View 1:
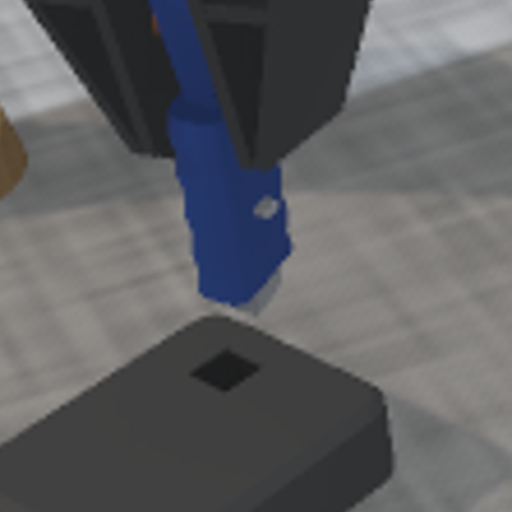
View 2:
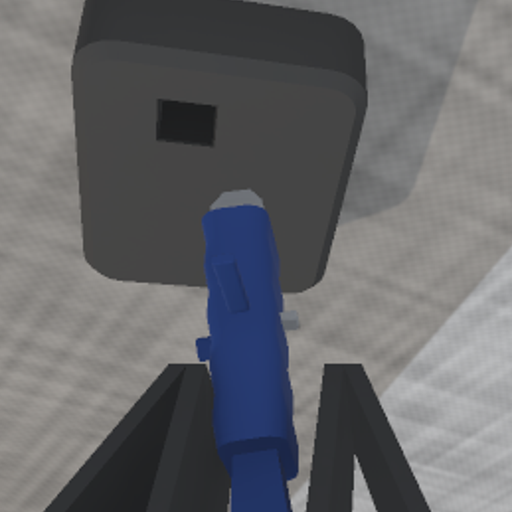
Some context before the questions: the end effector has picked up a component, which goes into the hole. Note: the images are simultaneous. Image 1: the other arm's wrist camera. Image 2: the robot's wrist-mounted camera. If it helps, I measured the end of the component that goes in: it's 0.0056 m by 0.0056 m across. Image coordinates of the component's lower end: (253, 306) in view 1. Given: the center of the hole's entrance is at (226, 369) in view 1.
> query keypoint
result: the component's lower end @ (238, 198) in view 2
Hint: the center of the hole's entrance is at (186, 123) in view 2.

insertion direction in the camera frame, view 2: [-0.09, -0.81, 0.58]

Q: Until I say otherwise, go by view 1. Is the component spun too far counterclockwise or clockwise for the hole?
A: Counterclockwise

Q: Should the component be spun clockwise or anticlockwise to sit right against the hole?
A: clockwise

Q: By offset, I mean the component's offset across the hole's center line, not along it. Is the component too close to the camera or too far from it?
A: Too close

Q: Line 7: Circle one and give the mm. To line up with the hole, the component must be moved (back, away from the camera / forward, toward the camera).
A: Back, away from the camera, 5 mm

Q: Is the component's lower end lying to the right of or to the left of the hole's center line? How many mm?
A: right, 5 mm
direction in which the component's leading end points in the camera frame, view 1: [-0.03, 0.69, 0.73]
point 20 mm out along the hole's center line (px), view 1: (199, 234)
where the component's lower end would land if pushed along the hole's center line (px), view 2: (242, 124)
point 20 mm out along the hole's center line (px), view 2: (173, 256)

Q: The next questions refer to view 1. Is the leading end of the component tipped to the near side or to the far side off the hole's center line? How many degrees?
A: far side, 7.1°

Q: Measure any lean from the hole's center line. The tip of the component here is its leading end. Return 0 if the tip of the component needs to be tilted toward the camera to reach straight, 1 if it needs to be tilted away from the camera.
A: 0
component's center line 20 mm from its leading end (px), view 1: (230, 174)
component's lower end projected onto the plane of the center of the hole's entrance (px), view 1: (267, 383)
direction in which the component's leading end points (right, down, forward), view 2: [-0.17, -0.85, 0.50]
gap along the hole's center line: 12 mm

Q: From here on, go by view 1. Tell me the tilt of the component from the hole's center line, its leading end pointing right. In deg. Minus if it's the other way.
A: -0.5

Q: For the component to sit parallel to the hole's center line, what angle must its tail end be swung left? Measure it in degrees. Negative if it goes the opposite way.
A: 0.5

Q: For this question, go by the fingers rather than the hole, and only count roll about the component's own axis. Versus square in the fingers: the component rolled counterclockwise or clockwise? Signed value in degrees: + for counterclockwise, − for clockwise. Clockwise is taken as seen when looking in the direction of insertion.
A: -0.9
